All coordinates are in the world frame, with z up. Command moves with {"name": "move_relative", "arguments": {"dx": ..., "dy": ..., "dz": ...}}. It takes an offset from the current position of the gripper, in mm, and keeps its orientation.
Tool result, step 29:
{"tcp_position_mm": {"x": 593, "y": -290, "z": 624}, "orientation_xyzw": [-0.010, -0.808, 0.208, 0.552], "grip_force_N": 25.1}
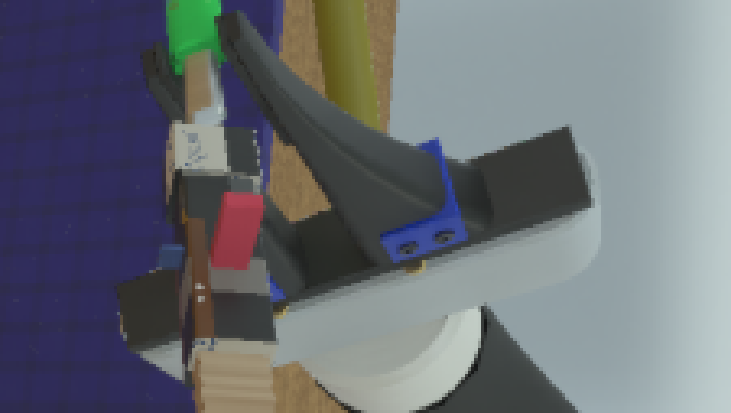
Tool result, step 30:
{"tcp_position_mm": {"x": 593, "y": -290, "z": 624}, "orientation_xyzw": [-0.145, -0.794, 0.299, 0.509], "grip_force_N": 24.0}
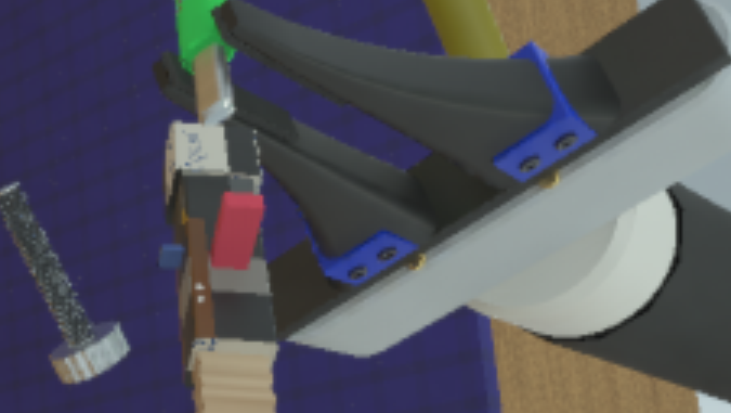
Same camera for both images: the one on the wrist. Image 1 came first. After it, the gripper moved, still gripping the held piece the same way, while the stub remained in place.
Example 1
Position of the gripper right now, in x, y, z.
{"x": 593, "y": -290, "z": 624}
